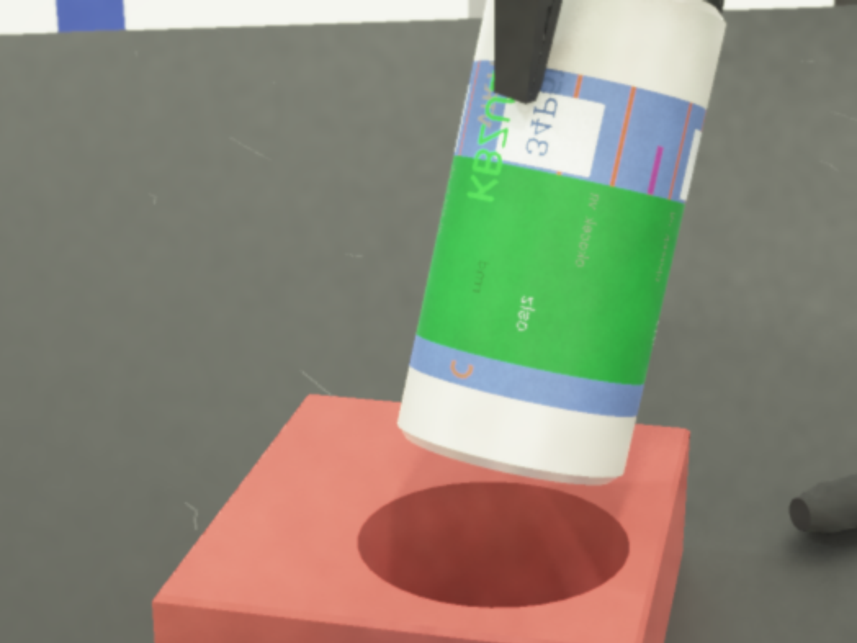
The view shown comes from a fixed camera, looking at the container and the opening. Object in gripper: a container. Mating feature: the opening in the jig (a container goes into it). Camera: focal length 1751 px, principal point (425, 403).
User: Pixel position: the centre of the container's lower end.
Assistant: (508, 457)
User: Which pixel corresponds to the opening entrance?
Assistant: (493, 540)
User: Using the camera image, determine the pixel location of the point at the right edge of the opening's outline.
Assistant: (629, 543)
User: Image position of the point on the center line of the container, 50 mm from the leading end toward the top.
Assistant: (565, 198)
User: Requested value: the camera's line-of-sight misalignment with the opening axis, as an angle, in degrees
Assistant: 63°
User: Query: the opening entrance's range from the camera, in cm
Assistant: 33.6 cm
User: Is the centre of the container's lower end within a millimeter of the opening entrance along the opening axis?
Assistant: no
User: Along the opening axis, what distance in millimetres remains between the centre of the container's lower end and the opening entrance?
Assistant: 15 mm
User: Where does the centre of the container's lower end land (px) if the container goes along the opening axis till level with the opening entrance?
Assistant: (506, 527)
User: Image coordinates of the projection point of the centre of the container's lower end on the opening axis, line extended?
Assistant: (494, 469)
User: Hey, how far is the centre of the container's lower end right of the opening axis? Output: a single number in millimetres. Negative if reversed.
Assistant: 3
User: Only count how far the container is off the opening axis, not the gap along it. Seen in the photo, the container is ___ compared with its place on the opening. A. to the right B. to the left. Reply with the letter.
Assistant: A
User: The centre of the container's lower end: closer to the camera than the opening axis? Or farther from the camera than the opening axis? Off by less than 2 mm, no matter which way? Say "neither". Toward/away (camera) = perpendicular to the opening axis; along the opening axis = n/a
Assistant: farther
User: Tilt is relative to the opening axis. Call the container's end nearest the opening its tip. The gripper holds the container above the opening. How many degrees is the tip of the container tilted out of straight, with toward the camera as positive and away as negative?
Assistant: +17°
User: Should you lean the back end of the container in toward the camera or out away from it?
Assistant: toward
